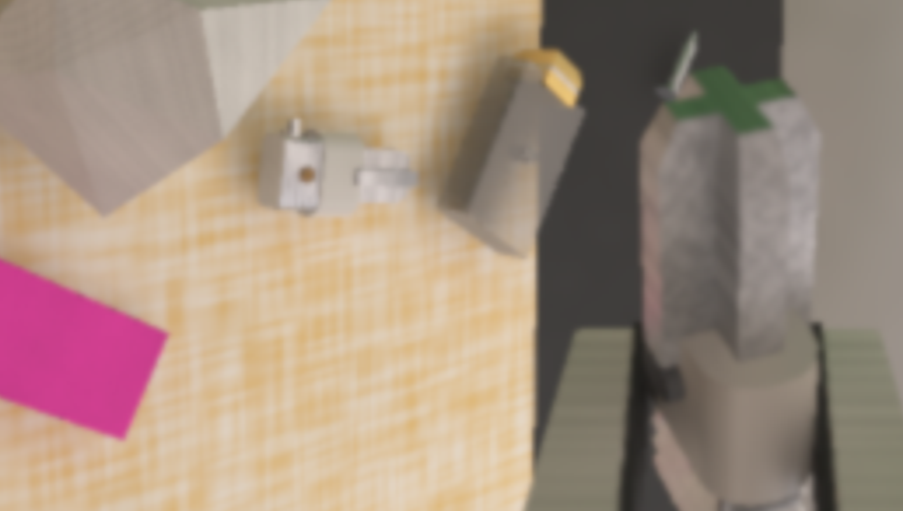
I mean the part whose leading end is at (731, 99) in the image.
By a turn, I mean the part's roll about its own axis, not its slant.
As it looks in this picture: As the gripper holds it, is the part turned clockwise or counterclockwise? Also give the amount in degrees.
23° counterclockwise
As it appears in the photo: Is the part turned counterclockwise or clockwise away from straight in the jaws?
counterclockwise
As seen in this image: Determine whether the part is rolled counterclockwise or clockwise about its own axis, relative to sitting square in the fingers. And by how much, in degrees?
23° counterclockwise
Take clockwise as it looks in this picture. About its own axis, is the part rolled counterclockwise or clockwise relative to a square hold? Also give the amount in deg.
23° counterclockwise
